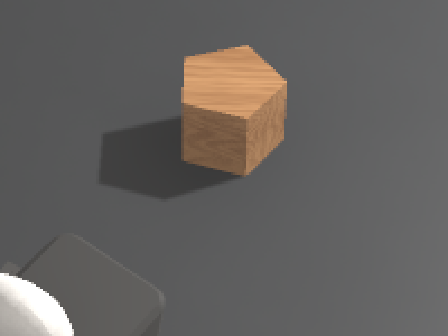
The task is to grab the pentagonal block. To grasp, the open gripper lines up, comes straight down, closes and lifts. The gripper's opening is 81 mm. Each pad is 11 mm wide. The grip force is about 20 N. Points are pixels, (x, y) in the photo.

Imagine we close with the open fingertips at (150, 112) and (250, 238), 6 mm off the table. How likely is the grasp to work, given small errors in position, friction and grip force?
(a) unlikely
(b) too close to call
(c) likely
a
